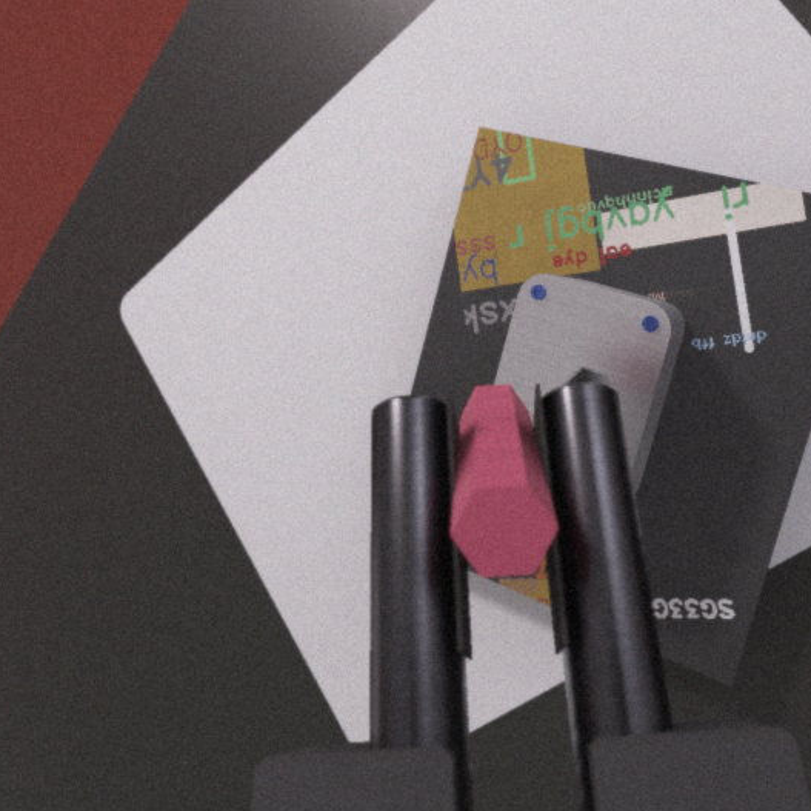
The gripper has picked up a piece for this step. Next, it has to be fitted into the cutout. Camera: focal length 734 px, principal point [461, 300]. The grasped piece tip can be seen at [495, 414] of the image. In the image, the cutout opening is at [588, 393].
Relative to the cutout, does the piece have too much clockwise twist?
No.
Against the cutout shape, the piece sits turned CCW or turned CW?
CCW
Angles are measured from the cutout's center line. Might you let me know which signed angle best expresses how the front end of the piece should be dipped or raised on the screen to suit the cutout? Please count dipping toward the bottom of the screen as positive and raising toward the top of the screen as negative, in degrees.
+8°
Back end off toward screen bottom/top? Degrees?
Toward screen bottom, 8°
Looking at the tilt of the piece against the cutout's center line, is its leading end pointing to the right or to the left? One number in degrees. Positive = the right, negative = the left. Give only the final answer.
-20
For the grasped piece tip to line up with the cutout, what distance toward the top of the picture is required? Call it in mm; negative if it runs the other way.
-3.6
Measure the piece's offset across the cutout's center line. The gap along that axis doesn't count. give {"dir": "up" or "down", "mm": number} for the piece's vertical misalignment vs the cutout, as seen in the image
{"dir": "up", "mm": 3.6}
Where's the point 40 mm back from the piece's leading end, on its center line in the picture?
[502, 503]
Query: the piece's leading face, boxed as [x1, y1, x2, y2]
[462, 384, 527, 443]
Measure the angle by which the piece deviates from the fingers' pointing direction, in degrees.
55°
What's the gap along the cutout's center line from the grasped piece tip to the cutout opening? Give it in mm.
Unclear from nearly end-on: about 54 to 75 mm. A side view would settle it.
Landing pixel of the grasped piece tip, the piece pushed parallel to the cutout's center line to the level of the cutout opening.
[579, 379]
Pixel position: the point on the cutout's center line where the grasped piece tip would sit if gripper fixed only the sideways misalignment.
[507, 435]
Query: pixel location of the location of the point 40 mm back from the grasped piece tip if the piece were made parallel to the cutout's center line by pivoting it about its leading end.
[391, 456]
